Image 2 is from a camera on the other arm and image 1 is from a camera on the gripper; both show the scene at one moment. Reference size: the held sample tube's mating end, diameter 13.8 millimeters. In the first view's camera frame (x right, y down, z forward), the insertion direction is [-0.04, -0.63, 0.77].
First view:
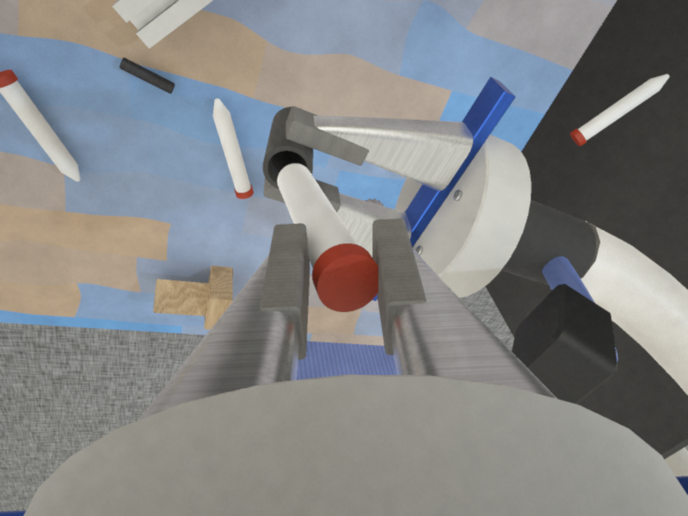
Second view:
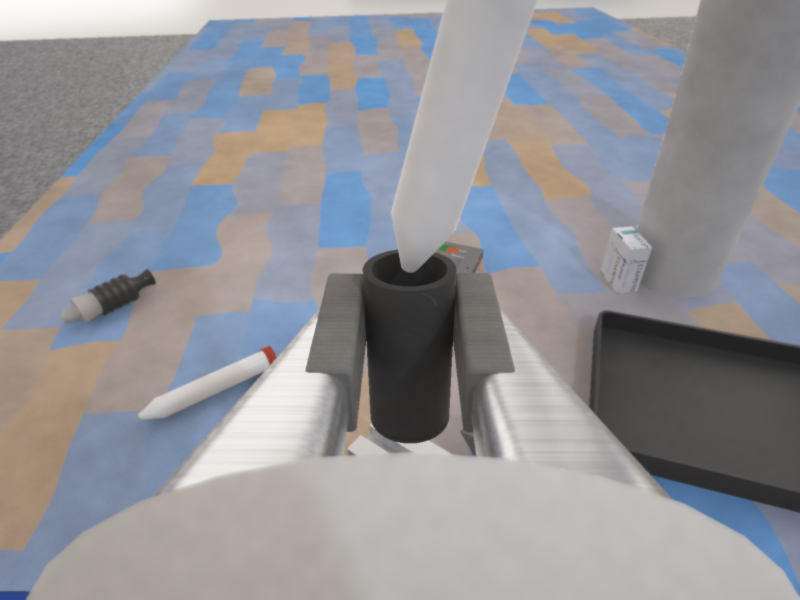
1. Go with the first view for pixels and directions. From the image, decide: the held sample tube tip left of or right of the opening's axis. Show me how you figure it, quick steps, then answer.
Tip at x=289, y=171, opening at x=287, y=169
Gap along the axis ≈ 0.6 mm
Pushed straight in, it lands at x=289, y=170
Its miss has a component of 2.2 px right
Scale that way ≈ 2.41 px/mm
Offset = 2.2 / 2.41 = 0.9 mm
Answer: right

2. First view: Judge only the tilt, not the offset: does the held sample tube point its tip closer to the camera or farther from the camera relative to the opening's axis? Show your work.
Tip at x=289, y=171
50 mm back along its center line: x=314, y=218
If it were straight, that would be at x=281, y=243
The difference has a component of 25.7 px closer to the camera
At about 2.48 px/mm, that's 25.7 / 2.48 = 10.4 mm
Its back end leans asin(10.4 / 50) = 12° that way, so its tip points farther from the camera
Answer: farther
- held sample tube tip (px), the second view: x=408, y=267
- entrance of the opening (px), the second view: x=409, y=268
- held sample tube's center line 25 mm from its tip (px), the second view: x=441, y=163
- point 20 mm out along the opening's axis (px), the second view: x=409, y=180
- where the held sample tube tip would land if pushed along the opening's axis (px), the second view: x=408, y=270

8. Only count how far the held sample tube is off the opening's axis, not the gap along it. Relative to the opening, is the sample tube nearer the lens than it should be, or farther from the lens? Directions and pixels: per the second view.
Nearer

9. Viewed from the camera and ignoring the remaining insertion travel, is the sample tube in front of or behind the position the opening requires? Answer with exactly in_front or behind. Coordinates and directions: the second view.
in_front
